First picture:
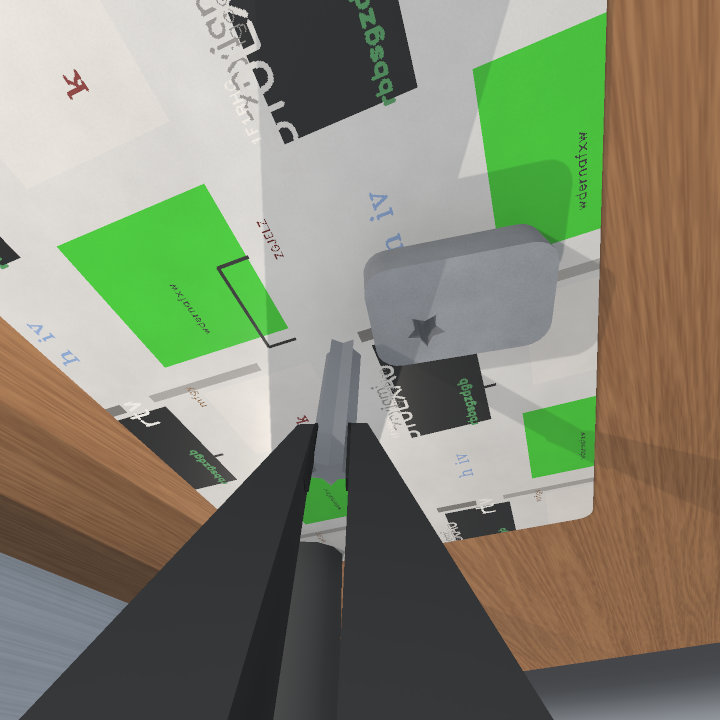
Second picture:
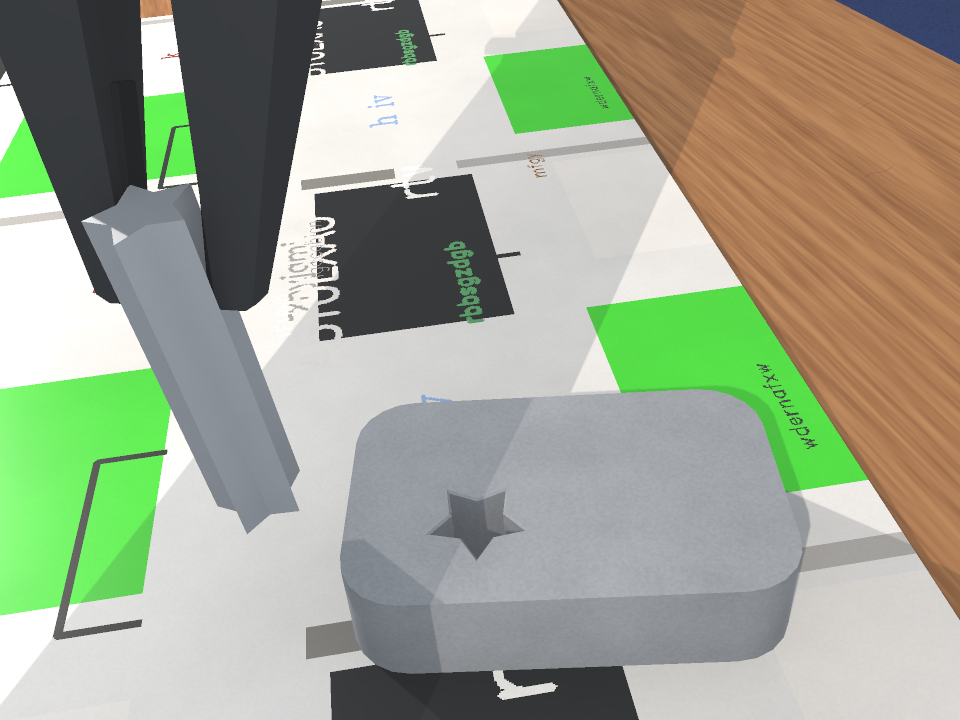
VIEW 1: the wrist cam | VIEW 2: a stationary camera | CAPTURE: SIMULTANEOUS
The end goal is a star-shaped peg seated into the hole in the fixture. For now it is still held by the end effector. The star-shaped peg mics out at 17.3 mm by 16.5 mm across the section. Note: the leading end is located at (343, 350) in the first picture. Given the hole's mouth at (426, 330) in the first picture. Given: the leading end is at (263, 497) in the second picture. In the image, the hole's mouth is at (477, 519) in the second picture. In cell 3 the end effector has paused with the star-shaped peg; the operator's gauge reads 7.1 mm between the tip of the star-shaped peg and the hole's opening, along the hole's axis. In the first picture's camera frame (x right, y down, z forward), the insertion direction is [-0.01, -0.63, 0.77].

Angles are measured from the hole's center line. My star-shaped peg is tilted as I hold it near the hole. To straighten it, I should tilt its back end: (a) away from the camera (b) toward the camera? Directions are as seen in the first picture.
b
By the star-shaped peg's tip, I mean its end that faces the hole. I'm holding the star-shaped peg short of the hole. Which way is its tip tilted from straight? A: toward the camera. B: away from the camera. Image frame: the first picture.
A
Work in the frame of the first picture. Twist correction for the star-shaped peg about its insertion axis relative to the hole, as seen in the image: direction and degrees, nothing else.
counterclockwise 11°
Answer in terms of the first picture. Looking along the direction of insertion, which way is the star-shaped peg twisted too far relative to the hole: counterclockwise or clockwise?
clockwise
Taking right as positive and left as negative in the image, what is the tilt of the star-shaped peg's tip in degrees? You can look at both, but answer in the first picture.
4°
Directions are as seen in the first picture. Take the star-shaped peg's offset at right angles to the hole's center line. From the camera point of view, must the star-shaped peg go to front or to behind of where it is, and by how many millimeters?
To front, 1.5 mm
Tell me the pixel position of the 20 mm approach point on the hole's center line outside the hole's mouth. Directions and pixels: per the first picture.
(432, 355)
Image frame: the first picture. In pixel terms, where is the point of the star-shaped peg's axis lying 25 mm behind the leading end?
(339, 387)
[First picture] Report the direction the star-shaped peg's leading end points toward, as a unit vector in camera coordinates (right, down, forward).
[0.05, -0.69, 0.72]
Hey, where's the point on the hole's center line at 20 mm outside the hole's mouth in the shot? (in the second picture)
(470, 445)
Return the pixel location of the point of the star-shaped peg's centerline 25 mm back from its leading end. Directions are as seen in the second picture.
(224, 407)
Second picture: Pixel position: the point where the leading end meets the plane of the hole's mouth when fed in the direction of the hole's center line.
(270, 522)
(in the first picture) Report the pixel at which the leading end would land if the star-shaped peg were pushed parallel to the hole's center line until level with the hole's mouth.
(343, 341)
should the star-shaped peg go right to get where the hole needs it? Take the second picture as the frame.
yes
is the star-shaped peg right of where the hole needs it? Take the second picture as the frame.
no
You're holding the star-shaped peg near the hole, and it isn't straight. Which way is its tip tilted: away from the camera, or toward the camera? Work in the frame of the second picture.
away
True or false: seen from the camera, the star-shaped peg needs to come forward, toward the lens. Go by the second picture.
True
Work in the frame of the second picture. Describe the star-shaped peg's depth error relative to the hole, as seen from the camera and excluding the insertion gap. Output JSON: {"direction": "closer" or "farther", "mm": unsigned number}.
{"direction": "farther", "mm": 10.9}
